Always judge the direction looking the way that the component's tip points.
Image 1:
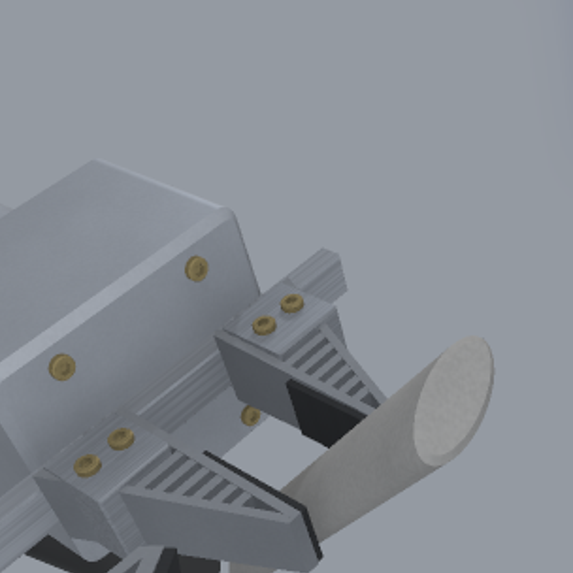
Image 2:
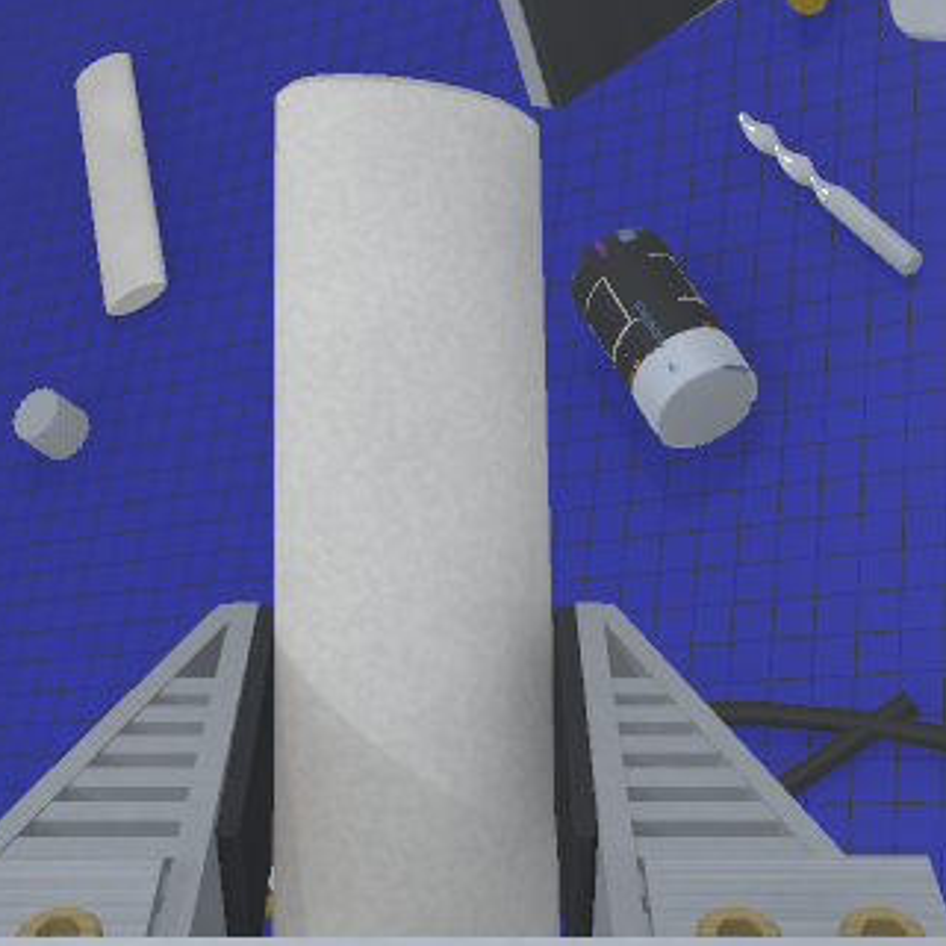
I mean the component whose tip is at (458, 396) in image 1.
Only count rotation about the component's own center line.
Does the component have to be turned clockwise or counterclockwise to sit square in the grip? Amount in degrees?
counterclockwise, 19.6°

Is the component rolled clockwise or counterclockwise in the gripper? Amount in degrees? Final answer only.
clockwise, 19.6°

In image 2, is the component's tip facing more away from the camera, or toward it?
away
